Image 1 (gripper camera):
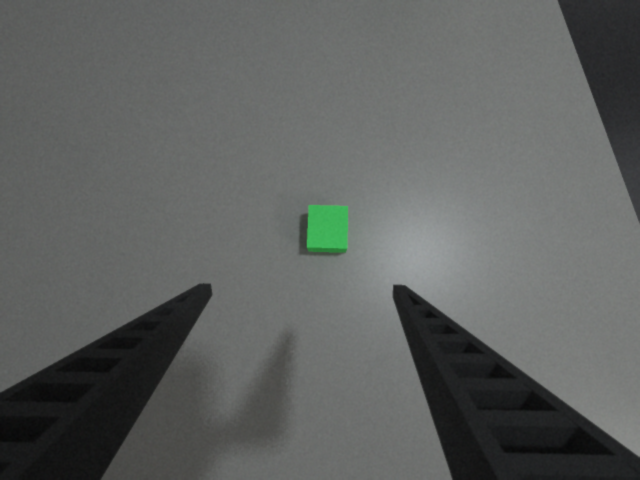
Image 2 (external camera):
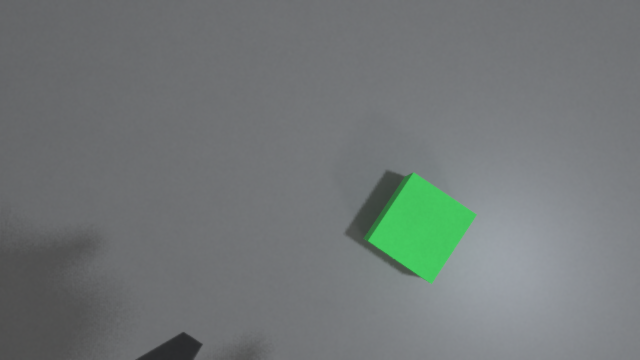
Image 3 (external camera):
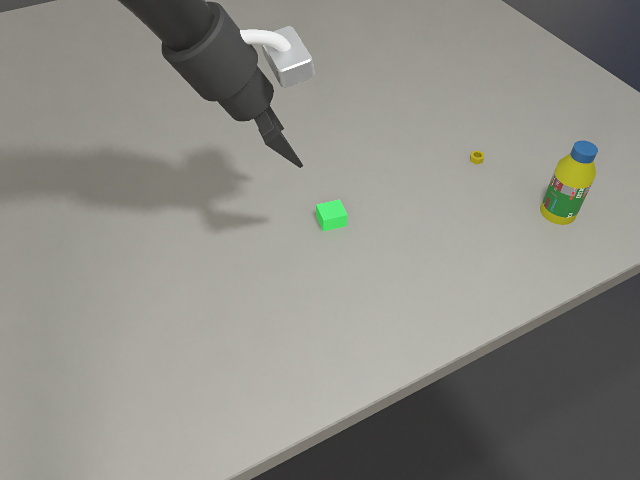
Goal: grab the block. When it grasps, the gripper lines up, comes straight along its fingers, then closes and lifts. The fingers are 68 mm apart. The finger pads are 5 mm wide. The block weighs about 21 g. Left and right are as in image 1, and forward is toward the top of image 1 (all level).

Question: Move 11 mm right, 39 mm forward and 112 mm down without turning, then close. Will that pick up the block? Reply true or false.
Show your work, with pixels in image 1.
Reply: Open fingertips: (284, 242) and (374, 242)
Their height above the table: 25 mm
Way in: clear.
Between the pads: nothing. They close 3 mm short of it.
Answer: false

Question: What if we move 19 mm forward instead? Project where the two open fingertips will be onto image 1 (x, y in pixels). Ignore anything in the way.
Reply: (214, 241) and (390, 241)

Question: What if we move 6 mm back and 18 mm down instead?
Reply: (226, 303) and (384, 305)
